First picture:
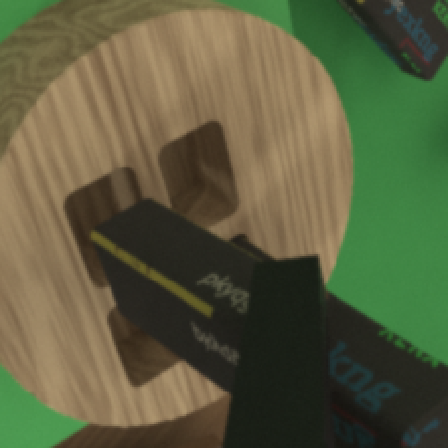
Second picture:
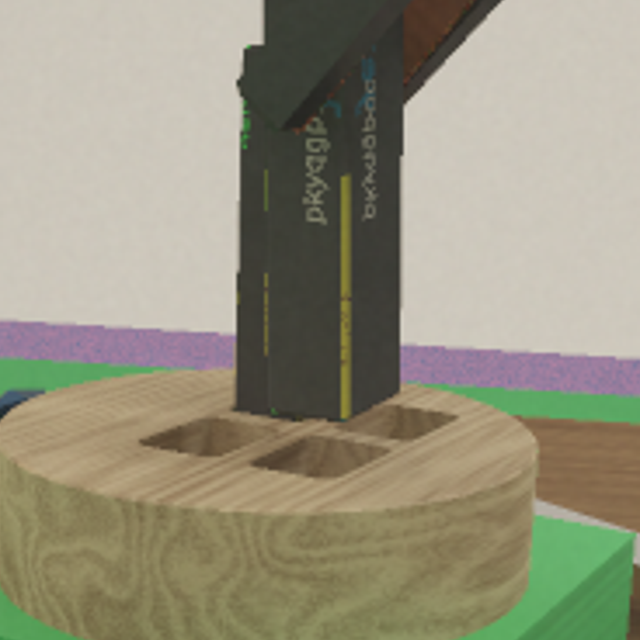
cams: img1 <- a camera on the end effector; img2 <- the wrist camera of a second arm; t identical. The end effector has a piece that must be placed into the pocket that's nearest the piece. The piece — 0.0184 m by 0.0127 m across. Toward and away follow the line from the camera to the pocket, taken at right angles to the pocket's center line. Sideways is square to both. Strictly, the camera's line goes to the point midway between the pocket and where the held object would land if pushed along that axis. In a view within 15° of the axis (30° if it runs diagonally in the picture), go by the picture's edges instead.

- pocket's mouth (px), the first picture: (113, 229)
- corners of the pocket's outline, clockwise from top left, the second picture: (242, 464), (313, 434), (397, 449), (331, 481)
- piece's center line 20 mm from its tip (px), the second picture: (335, 264)
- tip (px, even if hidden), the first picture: (134, 256)
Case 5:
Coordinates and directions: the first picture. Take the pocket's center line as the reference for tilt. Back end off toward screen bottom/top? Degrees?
Toward screen top, 2°
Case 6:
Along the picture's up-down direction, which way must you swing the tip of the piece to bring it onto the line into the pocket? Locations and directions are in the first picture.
Upward
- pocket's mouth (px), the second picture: (321, 456)
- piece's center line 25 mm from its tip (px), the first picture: (222, 314)
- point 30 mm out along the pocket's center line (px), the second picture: (330, 247)
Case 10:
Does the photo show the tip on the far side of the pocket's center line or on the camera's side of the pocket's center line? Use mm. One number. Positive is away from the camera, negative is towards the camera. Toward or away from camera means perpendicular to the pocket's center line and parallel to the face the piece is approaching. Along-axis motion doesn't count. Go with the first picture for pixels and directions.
1.1
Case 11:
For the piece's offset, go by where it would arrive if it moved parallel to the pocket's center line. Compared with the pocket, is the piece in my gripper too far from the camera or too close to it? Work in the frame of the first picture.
It's too far from the camera.
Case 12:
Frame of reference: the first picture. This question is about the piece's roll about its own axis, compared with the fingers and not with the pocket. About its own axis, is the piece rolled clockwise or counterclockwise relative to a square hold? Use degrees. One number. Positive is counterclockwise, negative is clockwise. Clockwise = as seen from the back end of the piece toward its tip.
0
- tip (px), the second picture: (335, 404)
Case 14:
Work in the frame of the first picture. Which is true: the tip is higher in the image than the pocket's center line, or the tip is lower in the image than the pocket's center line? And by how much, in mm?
1.6 mm lower
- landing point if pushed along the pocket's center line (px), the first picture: (112, 239)
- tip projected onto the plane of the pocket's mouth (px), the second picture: (333, 454)
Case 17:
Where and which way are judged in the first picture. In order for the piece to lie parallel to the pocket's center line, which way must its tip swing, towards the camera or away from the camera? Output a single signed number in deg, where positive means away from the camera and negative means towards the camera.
-1
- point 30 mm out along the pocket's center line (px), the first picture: (213, 302)
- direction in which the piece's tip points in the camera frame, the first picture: [-0.66, -0.41, 0.63]
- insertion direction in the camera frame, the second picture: [-0.06, 0.97, 0.24]
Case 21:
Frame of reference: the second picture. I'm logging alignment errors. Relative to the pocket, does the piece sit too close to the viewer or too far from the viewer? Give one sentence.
It sits too far from the viewer.
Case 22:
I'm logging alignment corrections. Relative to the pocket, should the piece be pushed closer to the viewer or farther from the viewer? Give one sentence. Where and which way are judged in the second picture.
It should be pushed closer to the viewer.
